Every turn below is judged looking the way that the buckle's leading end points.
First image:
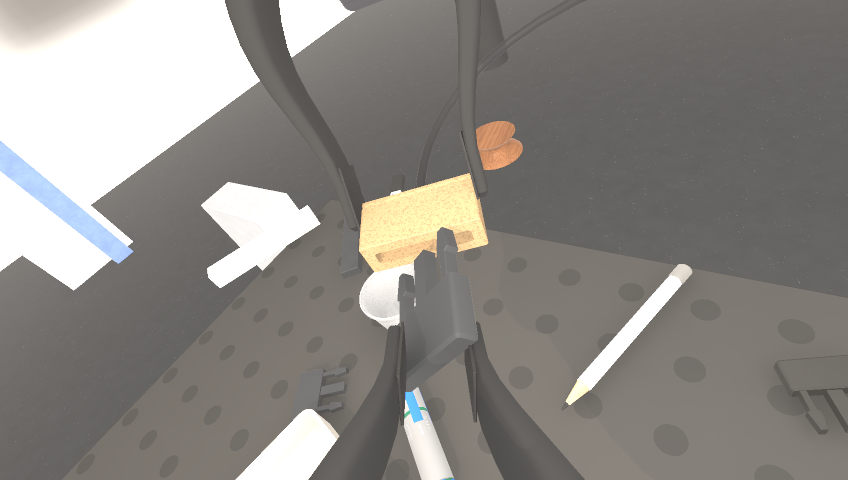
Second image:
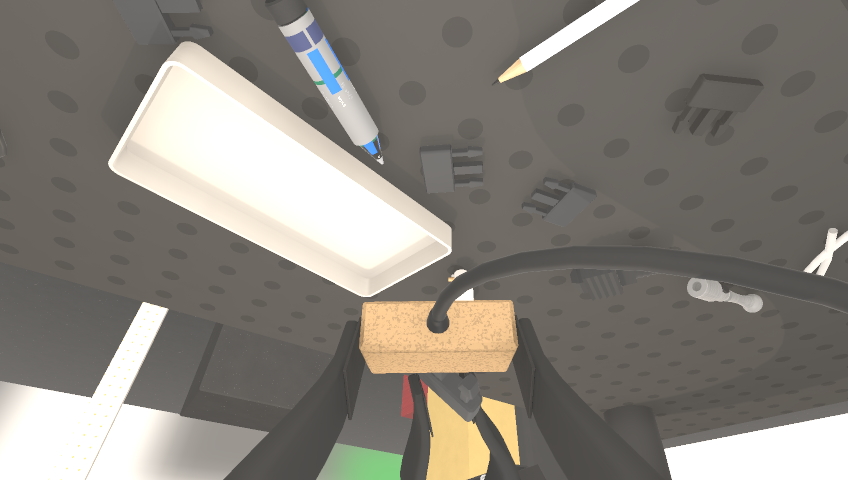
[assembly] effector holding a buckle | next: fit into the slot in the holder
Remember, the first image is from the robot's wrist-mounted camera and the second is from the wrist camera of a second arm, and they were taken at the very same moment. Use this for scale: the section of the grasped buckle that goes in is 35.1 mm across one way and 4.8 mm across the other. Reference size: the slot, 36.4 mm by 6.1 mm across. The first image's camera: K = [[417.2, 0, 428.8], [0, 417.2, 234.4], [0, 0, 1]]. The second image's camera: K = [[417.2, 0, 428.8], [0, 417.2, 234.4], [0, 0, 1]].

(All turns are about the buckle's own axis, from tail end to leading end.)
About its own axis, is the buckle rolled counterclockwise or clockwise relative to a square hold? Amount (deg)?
Clockwise, 32°
